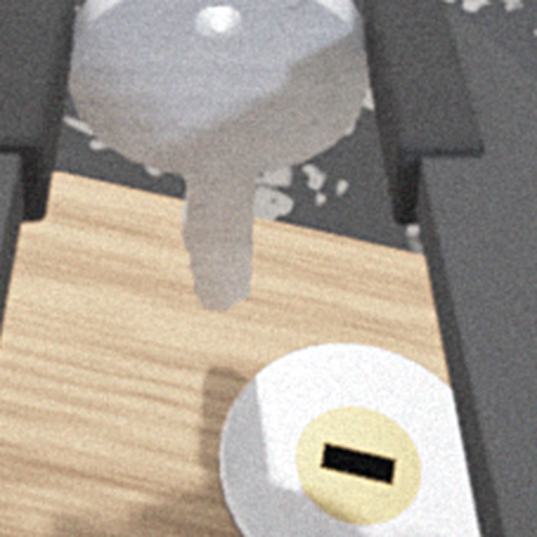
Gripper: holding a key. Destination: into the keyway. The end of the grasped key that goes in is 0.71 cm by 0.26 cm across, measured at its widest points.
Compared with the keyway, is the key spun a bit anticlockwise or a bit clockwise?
anticlockwise
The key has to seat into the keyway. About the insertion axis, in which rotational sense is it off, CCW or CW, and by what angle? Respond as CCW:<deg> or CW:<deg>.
CCW:11
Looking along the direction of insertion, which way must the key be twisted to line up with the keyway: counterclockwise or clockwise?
clockwise
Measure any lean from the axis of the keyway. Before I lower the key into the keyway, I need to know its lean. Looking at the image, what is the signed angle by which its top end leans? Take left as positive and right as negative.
5°
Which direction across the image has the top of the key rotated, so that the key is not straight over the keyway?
Left
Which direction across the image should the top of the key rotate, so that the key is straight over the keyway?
Right
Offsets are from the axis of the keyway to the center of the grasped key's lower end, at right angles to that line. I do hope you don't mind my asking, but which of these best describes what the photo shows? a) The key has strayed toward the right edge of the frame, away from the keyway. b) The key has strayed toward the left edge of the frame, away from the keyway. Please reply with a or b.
b
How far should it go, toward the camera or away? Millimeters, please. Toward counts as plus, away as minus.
+10 mm
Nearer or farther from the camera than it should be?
farther
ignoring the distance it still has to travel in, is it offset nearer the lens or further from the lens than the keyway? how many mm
further from the lens, 10 mm
